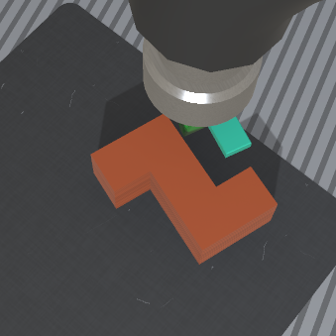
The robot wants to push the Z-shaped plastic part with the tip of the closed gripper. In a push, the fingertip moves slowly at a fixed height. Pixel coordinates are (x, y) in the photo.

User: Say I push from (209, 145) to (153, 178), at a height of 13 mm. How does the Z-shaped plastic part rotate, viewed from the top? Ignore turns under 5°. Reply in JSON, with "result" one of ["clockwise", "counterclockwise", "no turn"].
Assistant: {"result": "counterclockwise"}
